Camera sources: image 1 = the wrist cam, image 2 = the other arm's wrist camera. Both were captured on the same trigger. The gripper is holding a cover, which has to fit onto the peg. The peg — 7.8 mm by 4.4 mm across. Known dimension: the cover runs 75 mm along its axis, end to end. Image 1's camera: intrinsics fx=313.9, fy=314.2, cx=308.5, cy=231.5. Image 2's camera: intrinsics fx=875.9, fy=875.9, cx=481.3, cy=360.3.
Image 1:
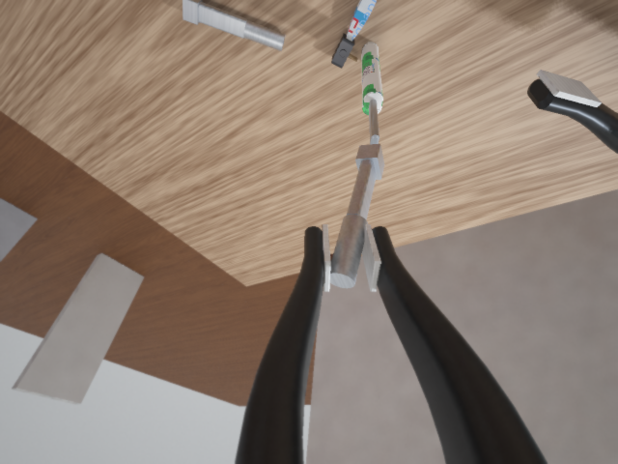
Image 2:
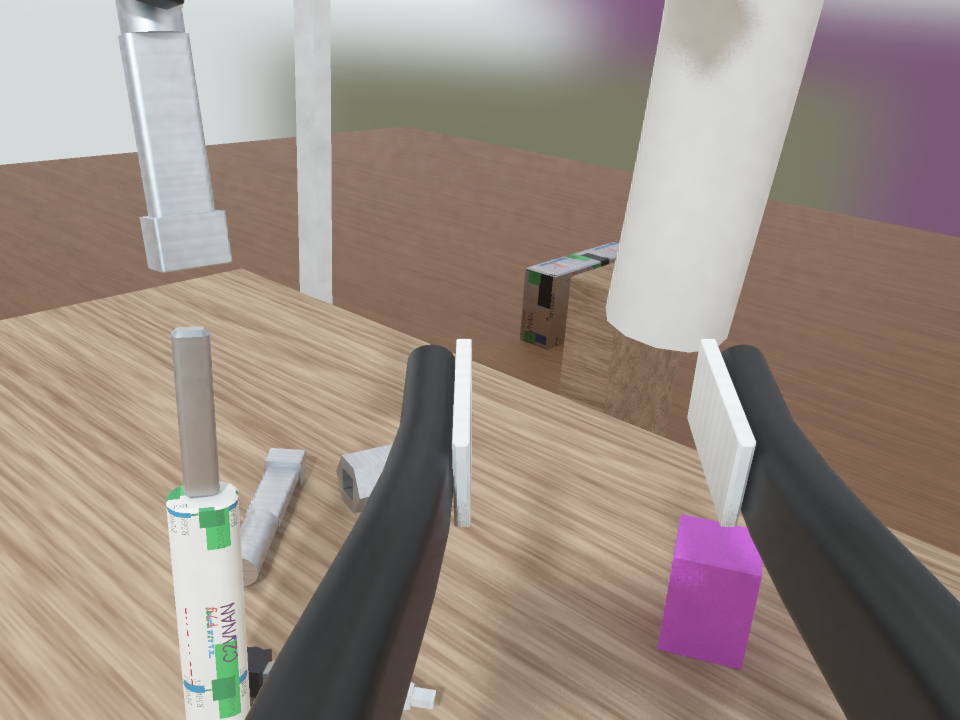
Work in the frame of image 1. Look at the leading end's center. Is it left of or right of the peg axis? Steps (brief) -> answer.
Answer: Leading end at (372, 155), peg at (374, 142)
Gap along the axis ≈ 13.1 mm
Pushed straight on, it lands at (371, 140)
Its miss has a component of 3.2 px left
Scale that way ≈ 1.86 px/mm
Offset = 3.2 / 1.86 = 1.7 mm
Answer: left
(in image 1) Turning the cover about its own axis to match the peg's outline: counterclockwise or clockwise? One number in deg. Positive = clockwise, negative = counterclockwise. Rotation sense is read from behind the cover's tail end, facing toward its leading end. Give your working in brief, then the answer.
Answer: Across its leading end, its midline runs from (361, 156) to (382, 154)
Matched to the peg, that would run from (361, 153) to (382, 157)
So it's rolled about 18° counterclockwise
Answer: 18
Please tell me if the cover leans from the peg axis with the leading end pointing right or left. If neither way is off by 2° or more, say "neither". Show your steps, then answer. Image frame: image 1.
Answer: Leading end at (372, 155)
50 mm back along its center line: (353, 231)
If it were straight, that would be at (375, 228)
The difference has a component of 22.9 px left
At about 2.36 px/mm, that's 22.9 / 2.36 = 9.7 mm
Its tail end leans asin(9.7 / 50) = 11° that way, so its leading end points right
Answer: right
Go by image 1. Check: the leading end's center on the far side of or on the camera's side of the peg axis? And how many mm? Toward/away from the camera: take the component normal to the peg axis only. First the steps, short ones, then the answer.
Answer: Image 1: leading end at (372, 155), peg at (374, 142)
Image 2: leading end at (190, 265), peg at (190, 328)
Let g be the gap along the axis, d the offset away from image 1's camera, and s the offset to the right in image 1
s ≈ -1.7 mm
In image 1 it looks 6.4 mm out along the axis: 0.57 g + 0.82 d + 0.01 s = 6.4
In image 2 it looks 12.9 mm out along the axis: 0.93 g - 0.06 d - 0.35 s = 12.9
Solving: g = 13.1 mm, d = -1.3 mm
Answer: 1.3 mm to the camera's side
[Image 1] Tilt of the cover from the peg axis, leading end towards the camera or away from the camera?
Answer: towards
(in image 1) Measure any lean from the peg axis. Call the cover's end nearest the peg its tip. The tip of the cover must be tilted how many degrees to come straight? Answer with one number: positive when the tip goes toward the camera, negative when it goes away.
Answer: -3°
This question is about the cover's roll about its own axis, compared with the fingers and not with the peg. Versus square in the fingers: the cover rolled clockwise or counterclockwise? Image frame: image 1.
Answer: counterclockwise
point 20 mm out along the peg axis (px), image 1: (376, 165)
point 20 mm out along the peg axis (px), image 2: (183, 236)
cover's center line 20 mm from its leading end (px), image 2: (174, 167)
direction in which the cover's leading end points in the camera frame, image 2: [0.08, 0.97, 0.25]
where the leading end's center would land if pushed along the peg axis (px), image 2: (194, 325)
